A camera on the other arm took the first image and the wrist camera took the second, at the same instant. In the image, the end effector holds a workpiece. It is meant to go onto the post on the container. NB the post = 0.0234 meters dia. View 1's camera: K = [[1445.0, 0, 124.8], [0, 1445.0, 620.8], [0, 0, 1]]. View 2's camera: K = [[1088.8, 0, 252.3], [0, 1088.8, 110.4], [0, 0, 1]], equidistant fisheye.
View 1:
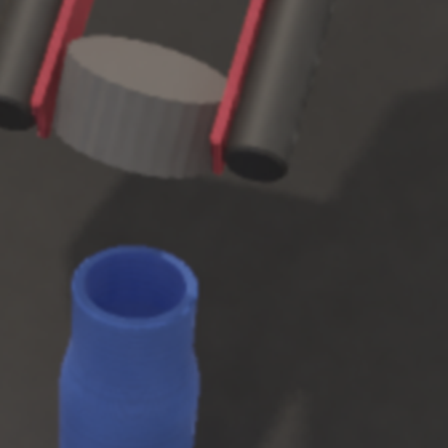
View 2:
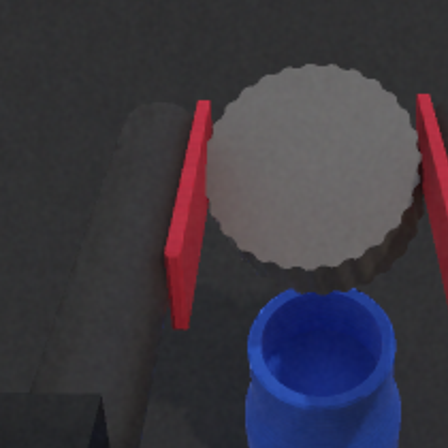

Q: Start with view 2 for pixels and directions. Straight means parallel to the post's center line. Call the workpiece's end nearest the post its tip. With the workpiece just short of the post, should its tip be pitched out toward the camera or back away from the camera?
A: Out toward the camera

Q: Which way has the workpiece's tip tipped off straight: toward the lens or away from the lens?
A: Away from the lens, by 17.7°.

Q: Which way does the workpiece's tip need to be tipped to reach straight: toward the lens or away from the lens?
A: Toward the lens, by 17.7°.

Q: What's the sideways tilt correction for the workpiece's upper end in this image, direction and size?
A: Right, 7.3°

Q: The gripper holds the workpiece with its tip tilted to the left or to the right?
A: The tip is tilted to the right.

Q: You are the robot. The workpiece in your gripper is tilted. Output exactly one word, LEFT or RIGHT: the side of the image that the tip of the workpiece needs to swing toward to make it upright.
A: LEFT

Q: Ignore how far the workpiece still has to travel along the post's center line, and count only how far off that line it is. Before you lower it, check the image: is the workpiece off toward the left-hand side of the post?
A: No

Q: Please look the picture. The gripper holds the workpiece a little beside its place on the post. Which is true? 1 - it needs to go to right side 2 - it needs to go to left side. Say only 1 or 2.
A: 2

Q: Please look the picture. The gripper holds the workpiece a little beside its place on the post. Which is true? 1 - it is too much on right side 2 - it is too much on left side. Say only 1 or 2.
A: 1

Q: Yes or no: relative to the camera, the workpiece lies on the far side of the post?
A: Yes
